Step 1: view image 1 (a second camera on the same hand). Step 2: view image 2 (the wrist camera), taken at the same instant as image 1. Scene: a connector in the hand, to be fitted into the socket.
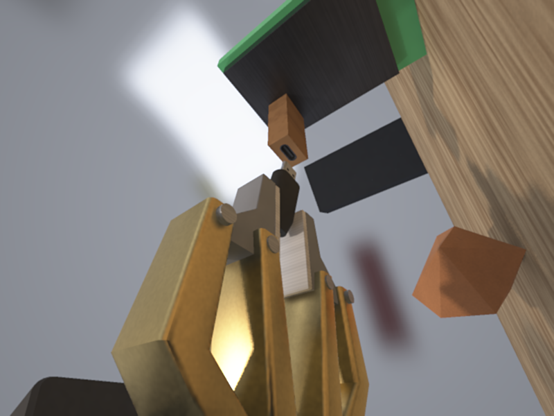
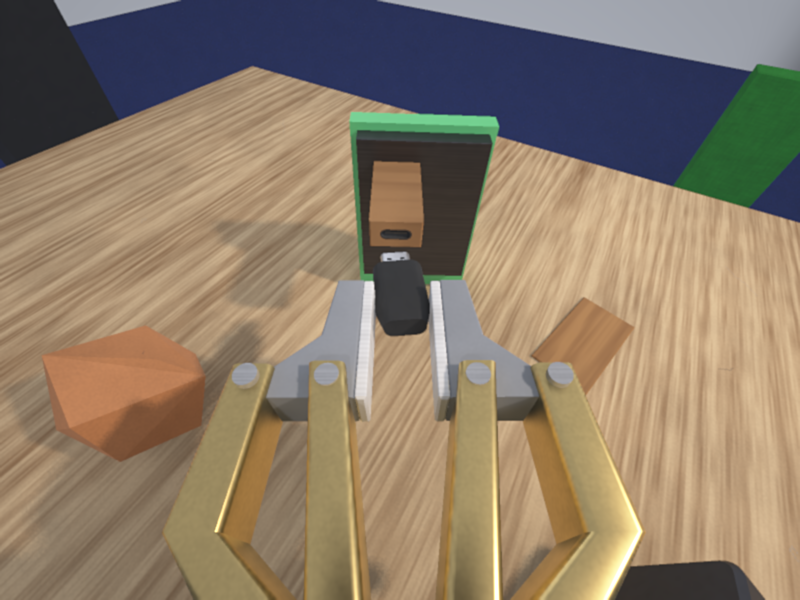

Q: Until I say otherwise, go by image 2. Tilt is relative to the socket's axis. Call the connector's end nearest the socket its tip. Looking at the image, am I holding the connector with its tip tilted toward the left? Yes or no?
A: Yes
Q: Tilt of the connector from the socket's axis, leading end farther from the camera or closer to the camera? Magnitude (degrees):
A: 11 degrees farther
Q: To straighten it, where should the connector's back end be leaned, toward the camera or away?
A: It should be leaned away from the camera.
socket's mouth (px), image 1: (288, 152)
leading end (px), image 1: (289, 167)
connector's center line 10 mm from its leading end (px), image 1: (285, 185)
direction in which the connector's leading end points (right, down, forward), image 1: [0.20, -0.78, 0.60]
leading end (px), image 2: (394, 255)
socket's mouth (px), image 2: (396, 234)
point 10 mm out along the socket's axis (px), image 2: (395, 257)
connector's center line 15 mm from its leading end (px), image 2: (399, 287)
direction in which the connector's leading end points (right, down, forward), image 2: [-0.09, -0.64, 0.77]
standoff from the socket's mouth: 9.4 mm
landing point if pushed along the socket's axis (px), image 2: (395, 234)
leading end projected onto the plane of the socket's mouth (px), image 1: (288, 153)
